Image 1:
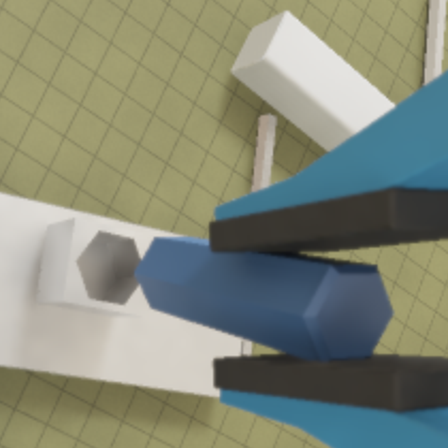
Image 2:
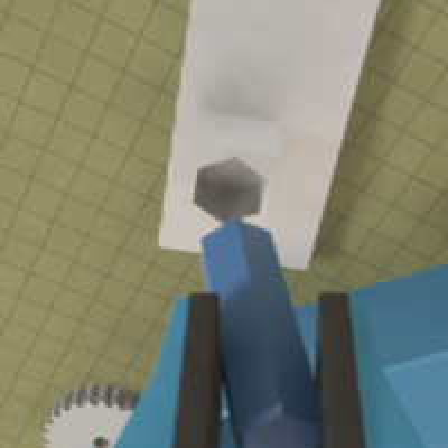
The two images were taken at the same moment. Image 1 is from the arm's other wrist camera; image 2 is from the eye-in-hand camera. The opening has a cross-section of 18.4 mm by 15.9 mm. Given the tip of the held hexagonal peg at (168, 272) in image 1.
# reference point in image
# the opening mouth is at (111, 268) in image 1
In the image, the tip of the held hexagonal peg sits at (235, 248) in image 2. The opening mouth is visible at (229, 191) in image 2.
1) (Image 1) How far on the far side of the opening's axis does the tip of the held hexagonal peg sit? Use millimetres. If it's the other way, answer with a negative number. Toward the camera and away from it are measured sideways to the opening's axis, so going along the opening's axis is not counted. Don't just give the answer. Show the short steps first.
Image 1: leading end at (168, 272), opening at (111, 268)
Image 2: leading end at (235, 248), opening at (229, 191)
Let g be the gap along the axis, d the offset away from image 1's camera, and s the offset downward in image 1
s ≈ 2.2 mm
In image 1 it looks 11.4 mm out along the axis: 0.45 g + 0.89 d - 0.01 s = 11.4
In image 2 it looks 11.8 mm out along the axis: 0.51 g - 0.85 d - 0.15 s = 11.8
Solving: g = 24.5 mm, d = 0.4 mm
Final answer: 0.4
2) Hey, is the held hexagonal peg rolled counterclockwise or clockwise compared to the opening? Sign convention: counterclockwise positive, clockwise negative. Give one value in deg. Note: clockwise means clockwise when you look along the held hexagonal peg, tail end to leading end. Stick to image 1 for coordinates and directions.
11
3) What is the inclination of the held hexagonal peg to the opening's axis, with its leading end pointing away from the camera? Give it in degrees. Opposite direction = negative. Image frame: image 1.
2
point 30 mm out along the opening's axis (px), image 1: (179, 259)
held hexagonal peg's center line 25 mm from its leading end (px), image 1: (236, 288)
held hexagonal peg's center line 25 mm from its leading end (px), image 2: (253, 324)
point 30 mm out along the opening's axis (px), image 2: (224, 266)
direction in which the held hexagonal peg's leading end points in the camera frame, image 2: [-0.16, -0.65, 0.74]
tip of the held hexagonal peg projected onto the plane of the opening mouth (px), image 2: (238, 189)
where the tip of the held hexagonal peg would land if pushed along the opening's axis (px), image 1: (114, 277)
